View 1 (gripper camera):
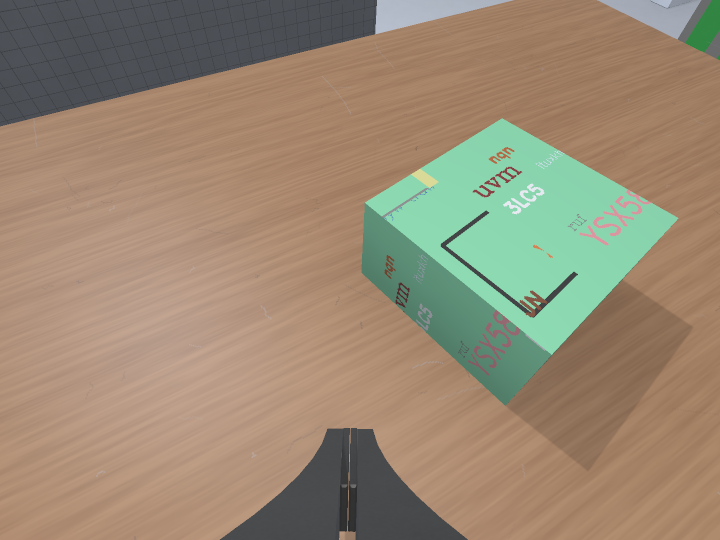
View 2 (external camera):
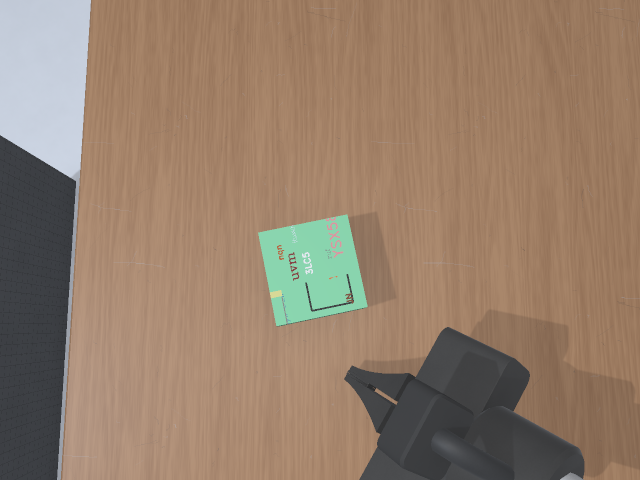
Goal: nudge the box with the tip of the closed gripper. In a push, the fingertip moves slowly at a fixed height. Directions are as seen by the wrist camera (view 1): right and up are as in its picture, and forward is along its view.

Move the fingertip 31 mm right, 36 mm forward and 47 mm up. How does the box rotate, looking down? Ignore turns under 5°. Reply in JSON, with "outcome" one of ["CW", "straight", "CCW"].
{"outcome": "CW"}

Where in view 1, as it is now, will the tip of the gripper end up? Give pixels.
(437, 275)

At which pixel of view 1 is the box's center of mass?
(503, 248)
